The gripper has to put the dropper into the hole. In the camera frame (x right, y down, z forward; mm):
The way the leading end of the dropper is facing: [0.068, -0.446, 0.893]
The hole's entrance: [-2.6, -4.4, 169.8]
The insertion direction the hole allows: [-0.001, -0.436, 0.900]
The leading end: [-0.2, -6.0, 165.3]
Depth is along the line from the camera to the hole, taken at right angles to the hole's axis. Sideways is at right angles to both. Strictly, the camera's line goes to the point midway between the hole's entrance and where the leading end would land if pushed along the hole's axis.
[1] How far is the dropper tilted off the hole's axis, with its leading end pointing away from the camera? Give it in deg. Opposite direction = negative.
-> -1
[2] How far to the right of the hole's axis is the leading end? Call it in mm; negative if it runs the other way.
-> 2
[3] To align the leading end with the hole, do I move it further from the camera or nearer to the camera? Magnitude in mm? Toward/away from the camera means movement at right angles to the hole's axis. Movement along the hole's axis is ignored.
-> Further, 3 mm
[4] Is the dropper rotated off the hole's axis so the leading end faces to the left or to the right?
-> Right
